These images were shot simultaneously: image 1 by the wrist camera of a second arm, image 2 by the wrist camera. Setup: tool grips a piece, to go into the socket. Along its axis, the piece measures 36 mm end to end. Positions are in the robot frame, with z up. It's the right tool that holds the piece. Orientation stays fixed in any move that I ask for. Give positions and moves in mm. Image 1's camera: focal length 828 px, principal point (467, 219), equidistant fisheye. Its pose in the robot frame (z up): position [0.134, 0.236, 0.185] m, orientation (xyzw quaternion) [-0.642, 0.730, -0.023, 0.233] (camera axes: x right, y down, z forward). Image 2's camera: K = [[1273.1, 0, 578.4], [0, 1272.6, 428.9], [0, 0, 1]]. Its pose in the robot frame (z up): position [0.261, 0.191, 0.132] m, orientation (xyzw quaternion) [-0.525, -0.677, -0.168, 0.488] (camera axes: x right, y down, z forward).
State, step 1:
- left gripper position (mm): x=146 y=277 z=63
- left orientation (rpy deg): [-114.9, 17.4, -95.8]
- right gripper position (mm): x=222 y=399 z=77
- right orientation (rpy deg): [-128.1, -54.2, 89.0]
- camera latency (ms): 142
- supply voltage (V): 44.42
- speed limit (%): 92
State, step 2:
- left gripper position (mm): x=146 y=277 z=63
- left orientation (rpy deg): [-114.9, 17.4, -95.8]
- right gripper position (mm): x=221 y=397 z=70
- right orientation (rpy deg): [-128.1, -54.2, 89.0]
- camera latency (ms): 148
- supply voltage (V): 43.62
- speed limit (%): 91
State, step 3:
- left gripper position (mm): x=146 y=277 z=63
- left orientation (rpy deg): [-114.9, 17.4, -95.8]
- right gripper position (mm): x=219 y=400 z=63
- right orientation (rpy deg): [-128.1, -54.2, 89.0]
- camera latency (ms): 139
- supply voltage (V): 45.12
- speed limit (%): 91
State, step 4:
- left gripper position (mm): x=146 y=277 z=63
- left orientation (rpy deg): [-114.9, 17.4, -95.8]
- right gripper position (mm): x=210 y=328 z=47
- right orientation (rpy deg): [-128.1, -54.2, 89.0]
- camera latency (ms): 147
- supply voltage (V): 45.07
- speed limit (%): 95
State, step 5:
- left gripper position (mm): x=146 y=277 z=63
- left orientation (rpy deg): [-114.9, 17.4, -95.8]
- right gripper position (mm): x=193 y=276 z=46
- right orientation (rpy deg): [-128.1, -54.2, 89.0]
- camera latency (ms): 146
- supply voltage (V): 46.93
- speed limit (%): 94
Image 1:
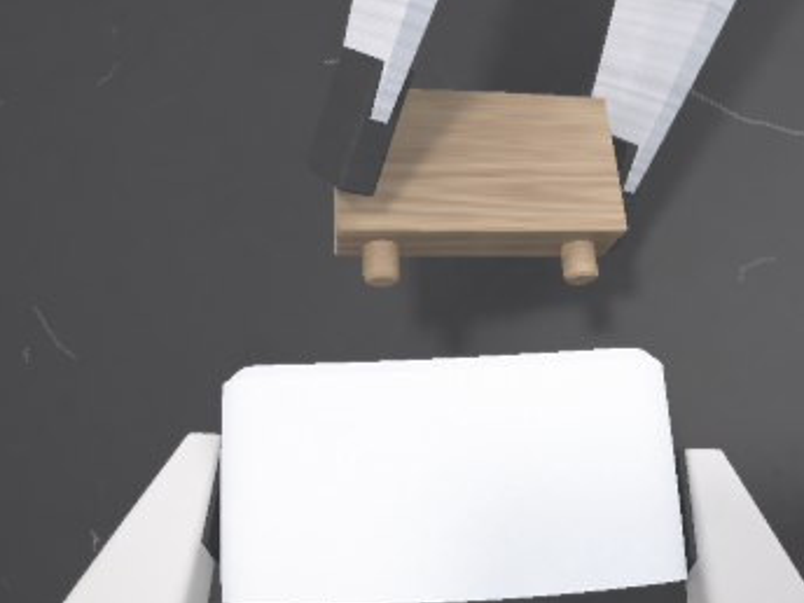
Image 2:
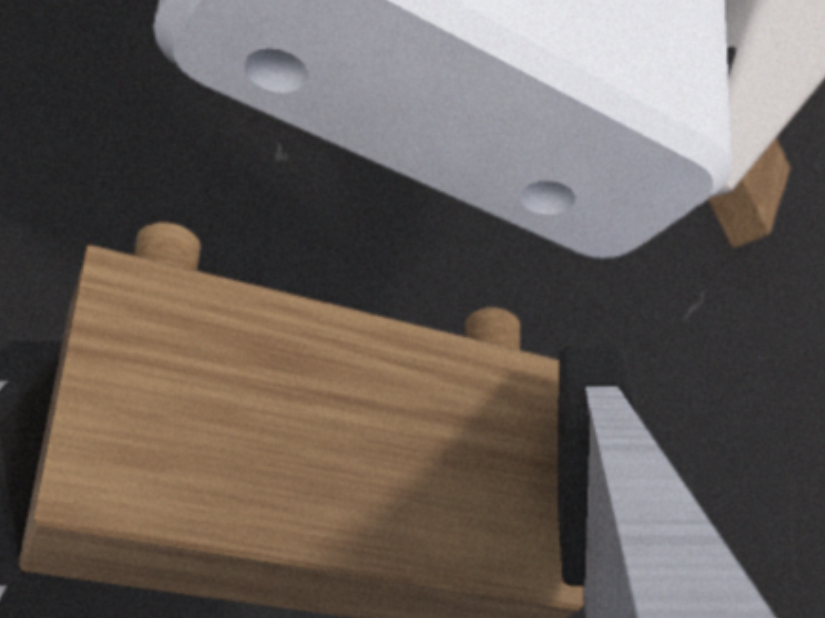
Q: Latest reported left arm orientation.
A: [-114.9, 17.4, -95.8]
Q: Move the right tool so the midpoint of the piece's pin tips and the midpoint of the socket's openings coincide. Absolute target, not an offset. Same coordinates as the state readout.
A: x=173 y=280 z=53
